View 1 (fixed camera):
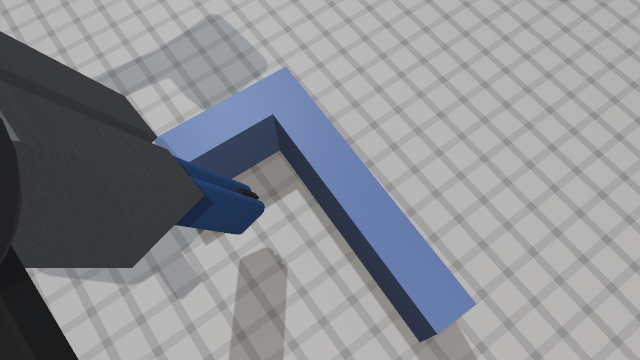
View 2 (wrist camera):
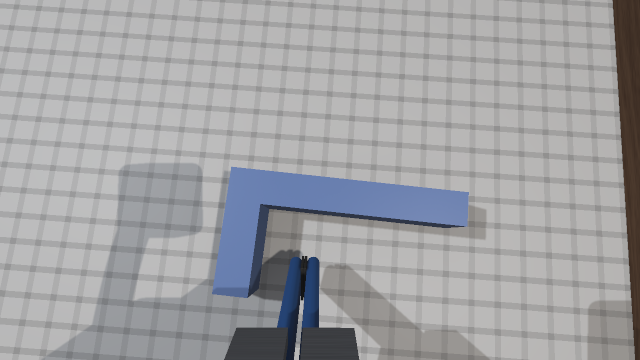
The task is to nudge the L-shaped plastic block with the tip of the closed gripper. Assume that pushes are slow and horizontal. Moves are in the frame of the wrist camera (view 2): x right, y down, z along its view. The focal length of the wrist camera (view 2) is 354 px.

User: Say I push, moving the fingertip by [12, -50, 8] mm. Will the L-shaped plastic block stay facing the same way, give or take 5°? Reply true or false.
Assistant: true
